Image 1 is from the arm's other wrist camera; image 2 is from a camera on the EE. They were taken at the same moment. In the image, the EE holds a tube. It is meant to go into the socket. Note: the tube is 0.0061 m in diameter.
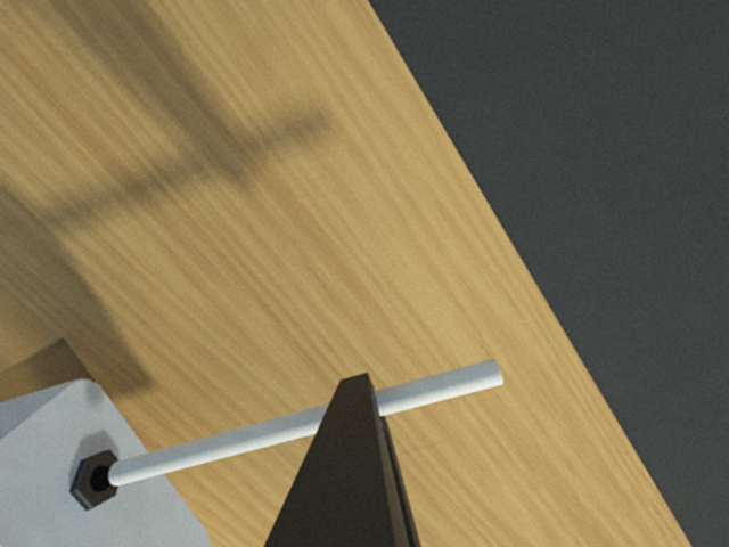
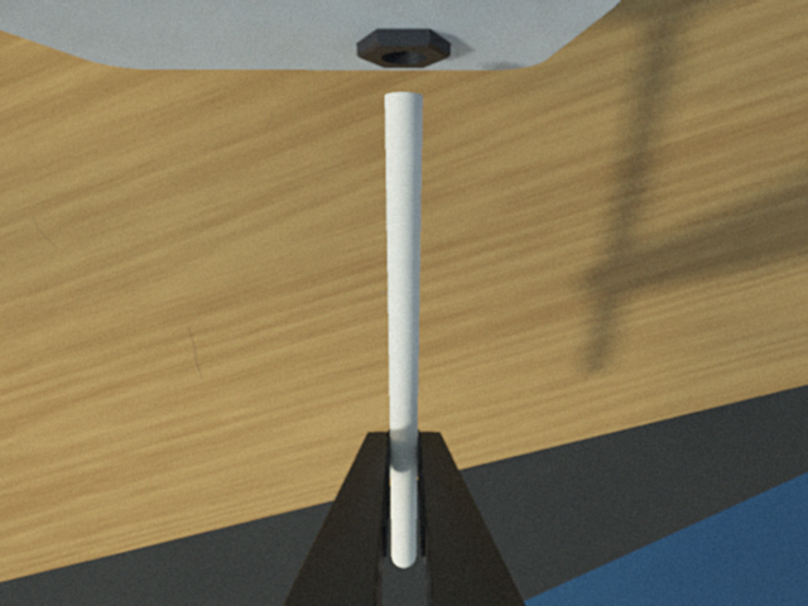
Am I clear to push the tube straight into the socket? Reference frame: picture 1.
Yes. It's lined up and straight, so push it straight in.
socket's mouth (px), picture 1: x=102, y=477
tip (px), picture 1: x=118, y=472
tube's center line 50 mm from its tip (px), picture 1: x=286, y=427
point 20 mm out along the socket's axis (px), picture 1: x=166, y=460
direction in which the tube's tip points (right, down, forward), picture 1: [-0.95, 0.30, 0.11]
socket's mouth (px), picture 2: x=403, y=58
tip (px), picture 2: x=404, y=96
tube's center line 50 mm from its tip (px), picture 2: x=404, y=368
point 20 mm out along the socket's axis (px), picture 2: x=403, y=191
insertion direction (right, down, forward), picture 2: [0.00, -0.94, -0.34]
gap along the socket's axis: 5.2 mm
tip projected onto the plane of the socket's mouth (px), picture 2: x=404, y=58
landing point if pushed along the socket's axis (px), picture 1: x=102, y=477
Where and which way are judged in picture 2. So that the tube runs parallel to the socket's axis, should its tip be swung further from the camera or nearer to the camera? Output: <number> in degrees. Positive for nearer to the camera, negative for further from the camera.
0
